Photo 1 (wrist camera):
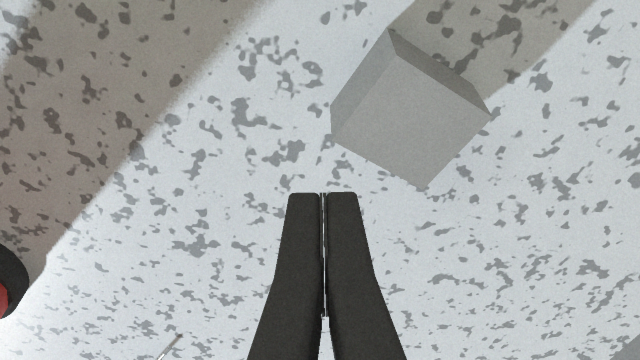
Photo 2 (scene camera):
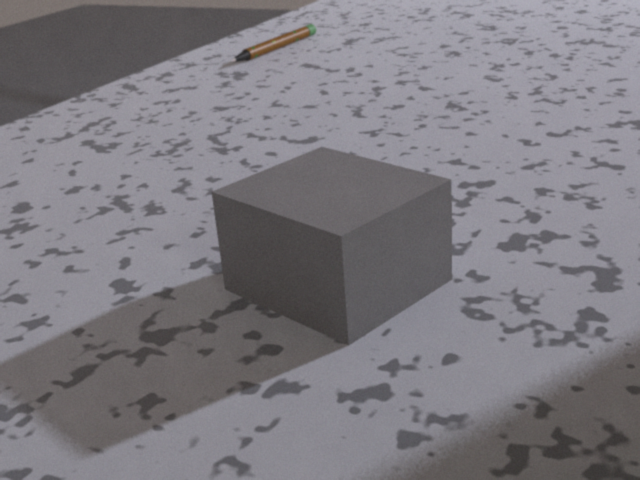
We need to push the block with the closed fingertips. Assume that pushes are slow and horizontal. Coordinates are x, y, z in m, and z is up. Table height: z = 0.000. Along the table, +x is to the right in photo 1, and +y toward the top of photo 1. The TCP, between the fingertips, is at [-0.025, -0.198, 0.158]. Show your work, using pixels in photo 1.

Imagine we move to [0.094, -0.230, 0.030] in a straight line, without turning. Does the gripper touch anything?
Path of the gripper's tip: [323, 223] to [542, 105]
Height above the table: 0.158 m to 0.030 m
Nothing is in the way.
Answer: No.
